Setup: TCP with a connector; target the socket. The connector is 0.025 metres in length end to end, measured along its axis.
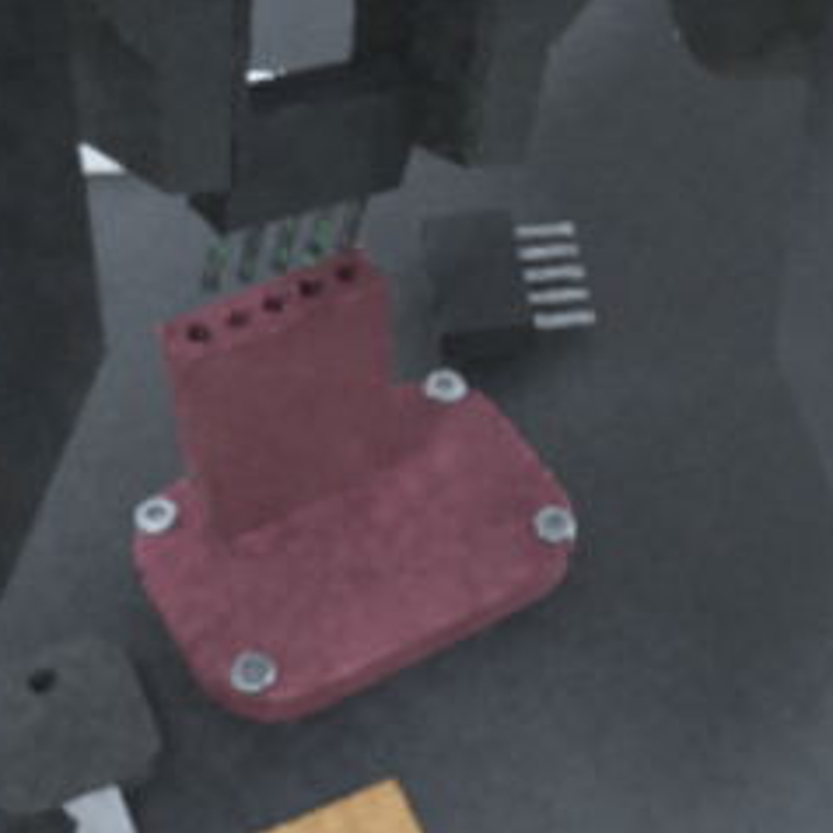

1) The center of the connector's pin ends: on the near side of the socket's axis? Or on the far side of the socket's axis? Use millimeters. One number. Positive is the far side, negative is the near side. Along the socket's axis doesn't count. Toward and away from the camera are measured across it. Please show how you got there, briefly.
Bottom at (277, 268), socket at (274, 302)
Gap along the axis ≈ 12.1 mm
Pushed straight in, it lands at (285, 341)
Its miss has a component of 40.2 px to the near side
Scale that way ≈ 5.91 px/mm
Offset = 40.2 / 5.91 = 6.8 mm
So: -6.8
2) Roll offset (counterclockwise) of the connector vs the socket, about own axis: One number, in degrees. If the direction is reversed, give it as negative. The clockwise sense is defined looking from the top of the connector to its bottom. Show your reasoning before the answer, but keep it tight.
Across its bottom, its midline runs from (272, 263) to (283, 273)
Matched to the socket, that would run from (274, 263) to (281, 274)
So it's rolled about 11° counterclockwise
So: 11
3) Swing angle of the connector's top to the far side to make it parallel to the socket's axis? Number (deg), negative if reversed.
-7
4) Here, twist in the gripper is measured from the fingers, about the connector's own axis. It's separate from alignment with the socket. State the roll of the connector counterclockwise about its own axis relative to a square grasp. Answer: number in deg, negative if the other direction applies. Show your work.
Across its bottom, its midline runs from (272, 263) to (283, 273)
Square in the fingers, that would run from (274, 263) to (281, 274)
So it's rolled about 11° counterclockwise
So: 11
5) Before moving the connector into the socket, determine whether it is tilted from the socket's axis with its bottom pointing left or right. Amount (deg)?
17° left
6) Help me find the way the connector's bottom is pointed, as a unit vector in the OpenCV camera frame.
[-0.28, 0.68, 0.68]
